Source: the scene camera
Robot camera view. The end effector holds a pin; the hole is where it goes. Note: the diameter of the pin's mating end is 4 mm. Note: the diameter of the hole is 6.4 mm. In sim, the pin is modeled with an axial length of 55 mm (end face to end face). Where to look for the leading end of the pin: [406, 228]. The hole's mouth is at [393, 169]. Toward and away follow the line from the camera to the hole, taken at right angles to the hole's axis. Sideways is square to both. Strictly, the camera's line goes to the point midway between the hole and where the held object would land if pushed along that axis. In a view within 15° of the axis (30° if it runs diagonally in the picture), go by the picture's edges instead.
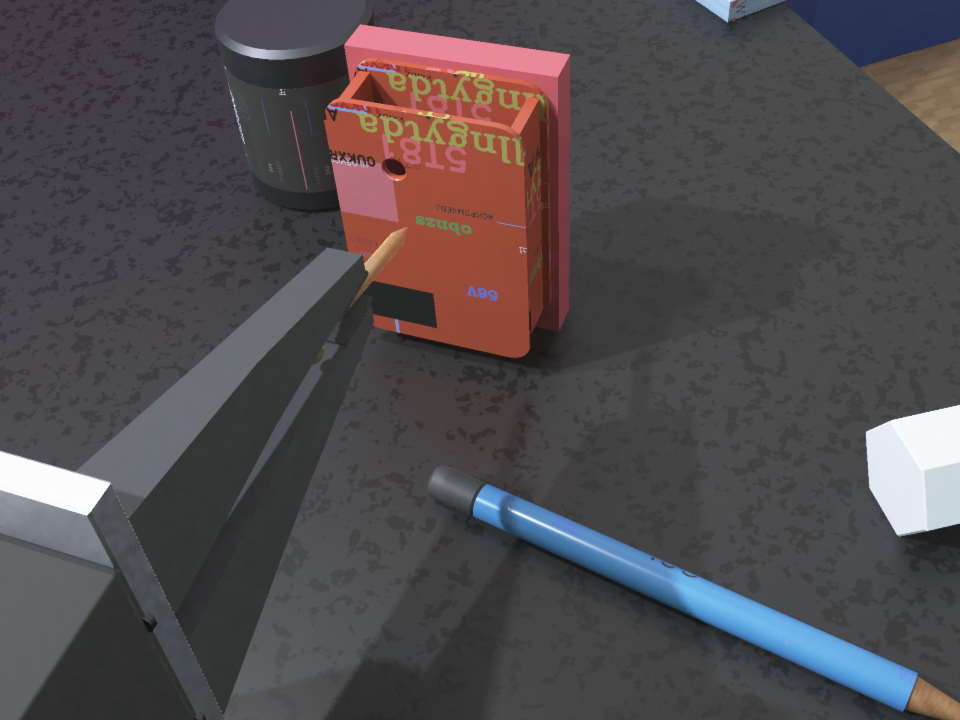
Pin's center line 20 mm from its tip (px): [373, 267]
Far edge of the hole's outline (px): [389, 177]
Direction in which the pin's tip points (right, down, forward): [0.34, -0.54, 0.77]
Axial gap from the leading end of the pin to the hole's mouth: 19.5 mm
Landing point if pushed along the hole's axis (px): [435, 180]
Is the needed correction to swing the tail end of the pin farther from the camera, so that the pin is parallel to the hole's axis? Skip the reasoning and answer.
Yes
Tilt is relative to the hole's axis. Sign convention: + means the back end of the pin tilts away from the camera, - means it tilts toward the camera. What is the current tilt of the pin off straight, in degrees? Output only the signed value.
-11
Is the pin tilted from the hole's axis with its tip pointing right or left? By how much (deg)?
Right, 6°
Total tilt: 12°
